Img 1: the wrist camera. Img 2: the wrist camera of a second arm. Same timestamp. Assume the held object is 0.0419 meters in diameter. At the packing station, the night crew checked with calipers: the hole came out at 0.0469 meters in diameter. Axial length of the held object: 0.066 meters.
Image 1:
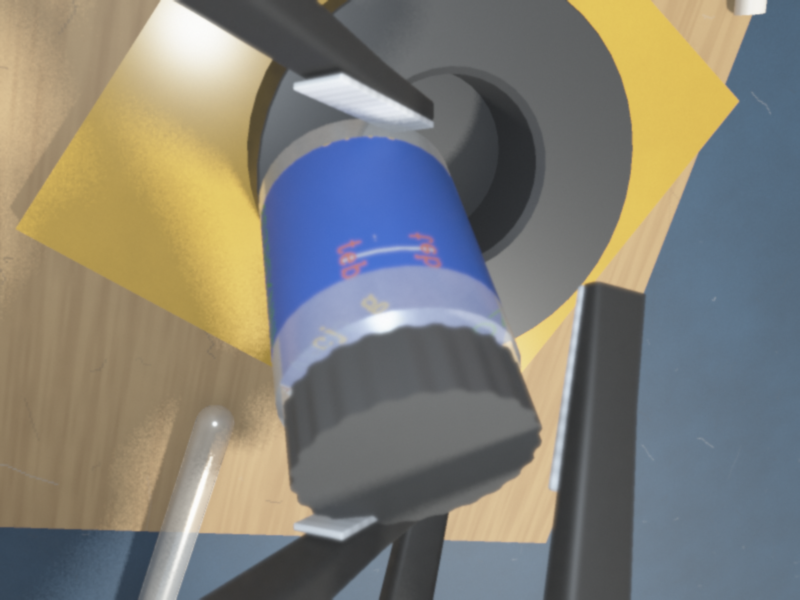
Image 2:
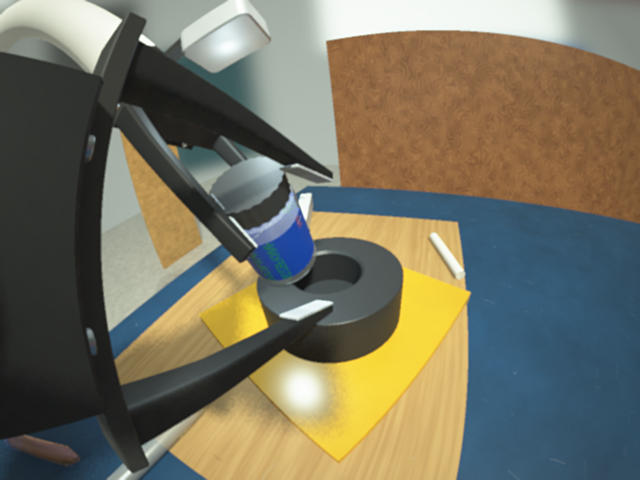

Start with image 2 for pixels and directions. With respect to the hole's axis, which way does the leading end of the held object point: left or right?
right
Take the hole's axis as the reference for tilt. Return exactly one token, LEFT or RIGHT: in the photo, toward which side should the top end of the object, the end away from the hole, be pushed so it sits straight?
RIGHT
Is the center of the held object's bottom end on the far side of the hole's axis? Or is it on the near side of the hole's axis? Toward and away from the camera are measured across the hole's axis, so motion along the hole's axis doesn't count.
far side
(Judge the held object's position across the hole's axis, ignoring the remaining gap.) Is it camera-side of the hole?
No.
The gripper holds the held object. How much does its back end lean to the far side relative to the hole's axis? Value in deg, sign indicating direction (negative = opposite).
-24
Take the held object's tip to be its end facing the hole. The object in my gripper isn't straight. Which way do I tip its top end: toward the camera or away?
Away from the camera.
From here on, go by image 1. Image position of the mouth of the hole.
(450, 176)
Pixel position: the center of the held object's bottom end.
(355, 196)
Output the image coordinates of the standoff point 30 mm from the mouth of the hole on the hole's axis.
(500, 205)
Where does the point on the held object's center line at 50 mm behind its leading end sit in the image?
(398, 380)
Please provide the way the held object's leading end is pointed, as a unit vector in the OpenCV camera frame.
[-0.19, -0.73, 0.66]
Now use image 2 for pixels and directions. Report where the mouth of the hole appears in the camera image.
(326, 269)
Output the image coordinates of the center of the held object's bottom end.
(285, 258)
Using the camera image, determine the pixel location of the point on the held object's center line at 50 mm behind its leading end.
(256, 205)
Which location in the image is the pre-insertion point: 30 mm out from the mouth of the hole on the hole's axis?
(321, 228)
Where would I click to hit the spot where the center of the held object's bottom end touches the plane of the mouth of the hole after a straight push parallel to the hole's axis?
(288, 271)
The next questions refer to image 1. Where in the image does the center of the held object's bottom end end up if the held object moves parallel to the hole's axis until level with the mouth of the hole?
(346, 186)
